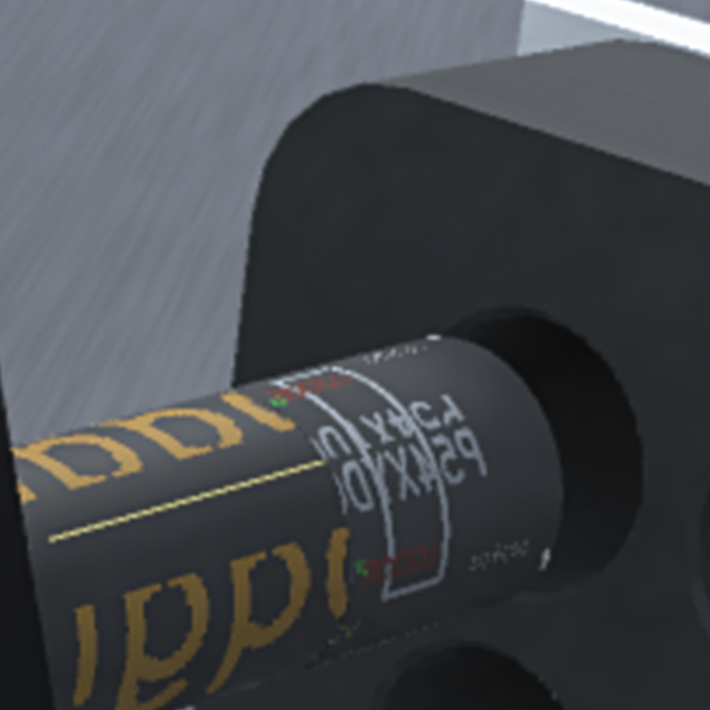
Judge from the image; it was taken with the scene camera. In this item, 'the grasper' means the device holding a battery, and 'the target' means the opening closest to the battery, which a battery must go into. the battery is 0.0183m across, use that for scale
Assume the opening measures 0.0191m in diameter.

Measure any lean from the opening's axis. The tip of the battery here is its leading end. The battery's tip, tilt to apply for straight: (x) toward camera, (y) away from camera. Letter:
y
